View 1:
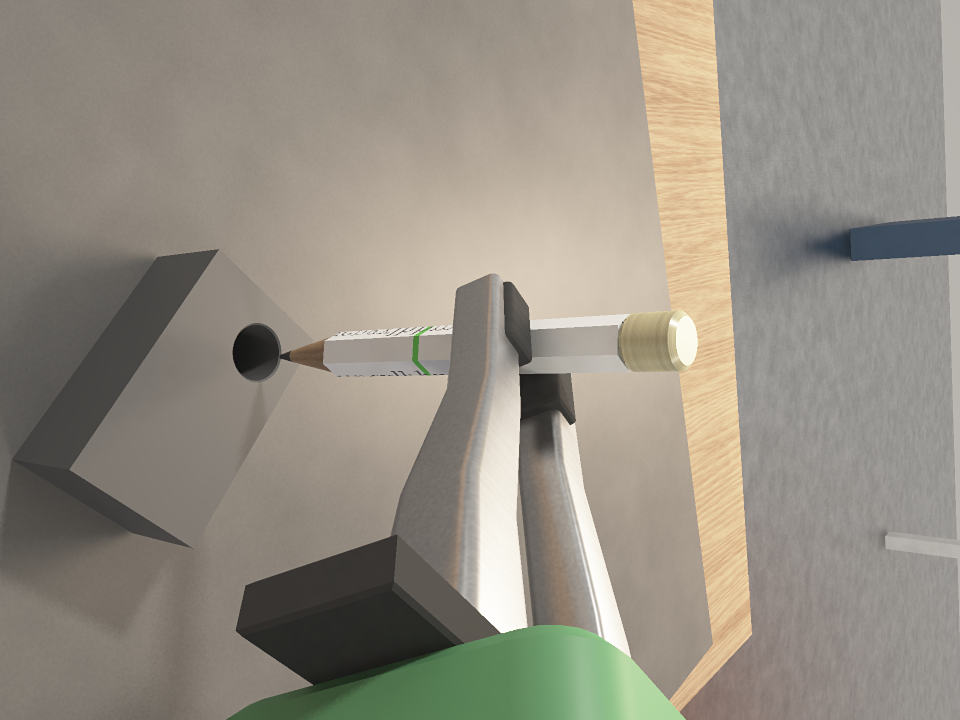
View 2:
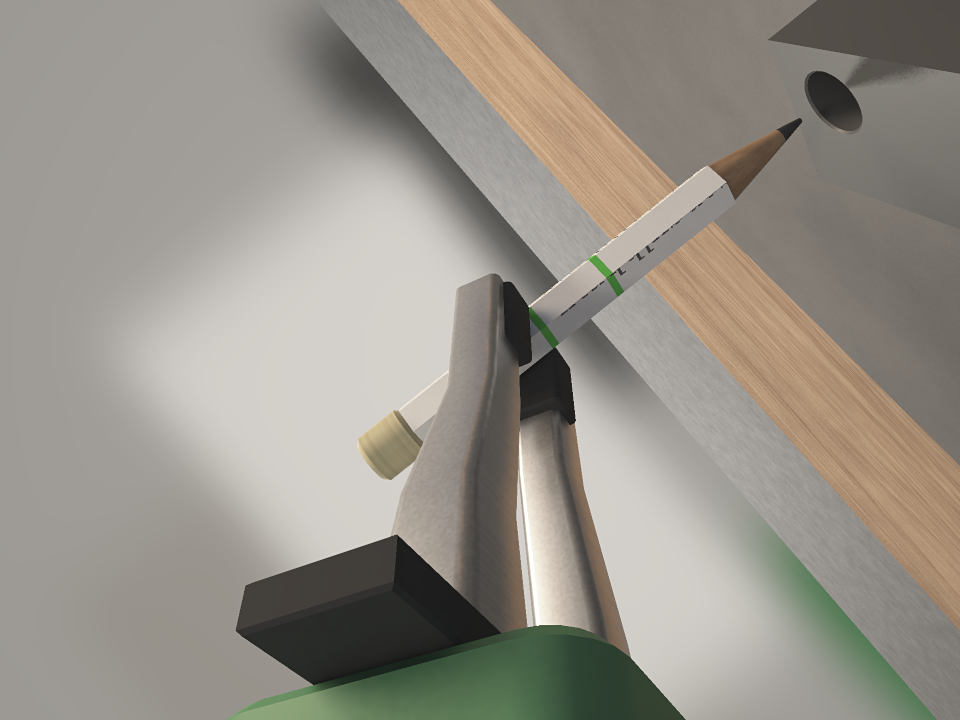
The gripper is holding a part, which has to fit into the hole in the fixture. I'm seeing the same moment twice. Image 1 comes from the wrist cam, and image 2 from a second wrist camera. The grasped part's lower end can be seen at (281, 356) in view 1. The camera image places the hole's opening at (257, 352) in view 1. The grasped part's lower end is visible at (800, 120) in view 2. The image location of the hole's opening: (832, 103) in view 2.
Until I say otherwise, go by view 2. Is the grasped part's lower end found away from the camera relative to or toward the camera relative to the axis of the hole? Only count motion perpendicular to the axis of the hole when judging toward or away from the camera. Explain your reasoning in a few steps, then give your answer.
View 2: leading end at (800, 120), hole at (832, 103)
View 1: leading end at (281, 356), hole at (257, 352)
Let g be the gap along the axis, d the offset away from view 2's camera, and s the offset downward in view 2
s ≈ -1.4 mm
In view 2 it looks 6.1 mm out along the axis: 0.88 g + 0.48 d = 6.1
In view 1 it looks 0.9 mm across the axis (down is positive): -1.0 d - 0.01 s = 0.9
Solving: g = 7.4 mm, d = -0.9 mm
Answer: toward
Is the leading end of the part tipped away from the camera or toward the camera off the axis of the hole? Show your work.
If it were straight, the part would be seen about 63° from end-on
It's seen about 65° from end-on
Its back end leans 65 - 63 = 2° away from the camera, so its leading end points toward the camera
Answer: toward
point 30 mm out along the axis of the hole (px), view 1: (339, 353)
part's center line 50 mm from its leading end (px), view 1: (434, 350)
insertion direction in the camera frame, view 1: [-0.78, 0.00, 0.63]
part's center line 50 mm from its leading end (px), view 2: (599, 280)
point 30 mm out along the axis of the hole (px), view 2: (714, 198)
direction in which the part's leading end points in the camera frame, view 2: [0.78, -0.62, 0.00]
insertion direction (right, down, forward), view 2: [0.78, -0.63, 0.03]
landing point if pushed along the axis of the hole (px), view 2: (830, 96)
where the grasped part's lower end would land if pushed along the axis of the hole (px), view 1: (261, 356)
